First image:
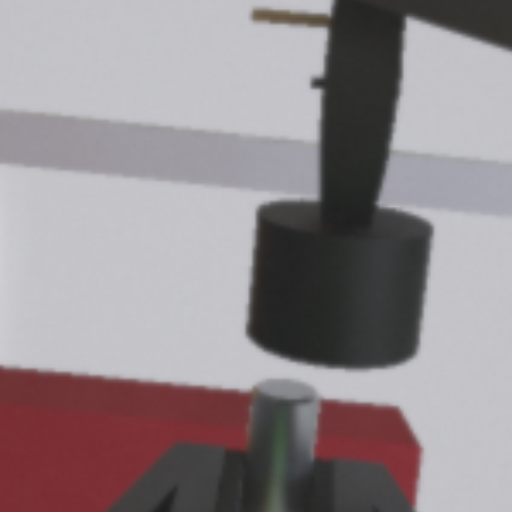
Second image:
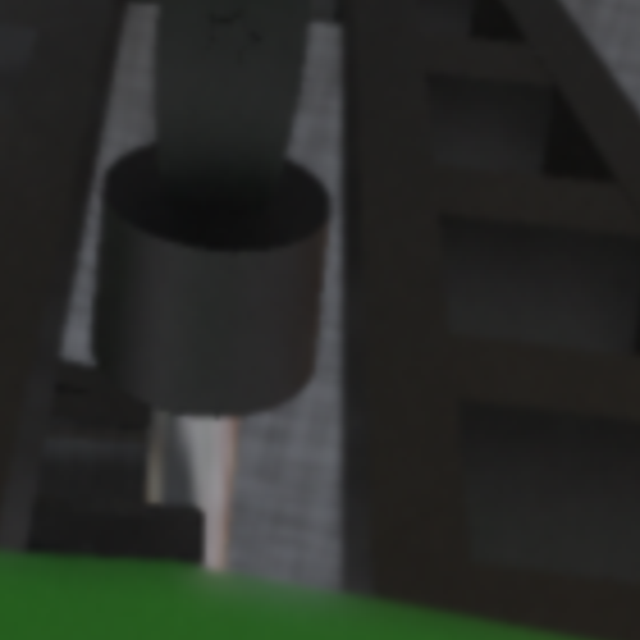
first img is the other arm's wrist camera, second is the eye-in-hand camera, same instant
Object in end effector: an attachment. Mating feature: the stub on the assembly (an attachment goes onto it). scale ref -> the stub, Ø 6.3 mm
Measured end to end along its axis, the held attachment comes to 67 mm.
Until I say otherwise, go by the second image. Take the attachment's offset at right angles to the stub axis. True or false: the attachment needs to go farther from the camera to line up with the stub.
True
